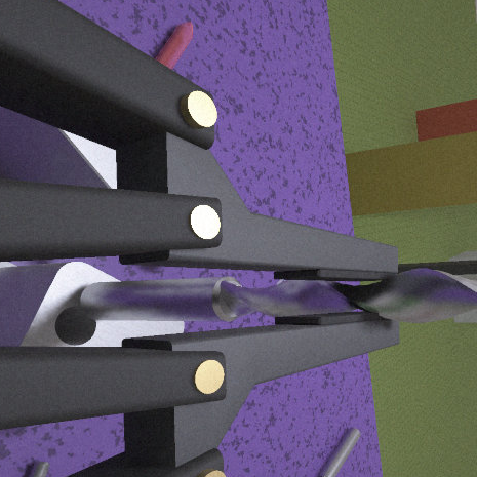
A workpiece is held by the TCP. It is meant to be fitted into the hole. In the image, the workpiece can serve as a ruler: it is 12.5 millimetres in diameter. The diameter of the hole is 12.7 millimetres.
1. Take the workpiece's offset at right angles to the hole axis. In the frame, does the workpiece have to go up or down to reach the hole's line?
It has to go down in the frame.

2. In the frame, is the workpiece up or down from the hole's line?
It's up from the line in the frame.

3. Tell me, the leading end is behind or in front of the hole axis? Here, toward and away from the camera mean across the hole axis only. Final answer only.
Behind

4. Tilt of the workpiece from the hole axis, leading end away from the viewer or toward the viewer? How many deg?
0.4° toward

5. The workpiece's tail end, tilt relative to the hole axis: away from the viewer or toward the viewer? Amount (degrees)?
0.4° away

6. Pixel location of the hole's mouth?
(76, 325)

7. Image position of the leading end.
(97, 301)

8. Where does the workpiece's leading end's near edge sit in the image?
(81, 301)

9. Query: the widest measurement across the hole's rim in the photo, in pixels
42

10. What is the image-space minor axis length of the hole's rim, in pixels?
39

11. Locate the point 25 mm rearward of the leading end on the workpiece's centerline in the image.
(150, 300)

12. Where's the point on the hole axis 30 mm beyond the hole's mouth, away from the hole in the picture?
(139, 326)

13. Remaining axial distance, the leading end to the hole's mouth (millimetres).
2.4 mm

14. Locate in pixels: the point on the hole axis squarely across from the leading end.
(81, 325)

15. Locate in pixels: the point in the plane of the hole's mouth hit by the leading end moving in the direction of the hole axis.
(92, 301)
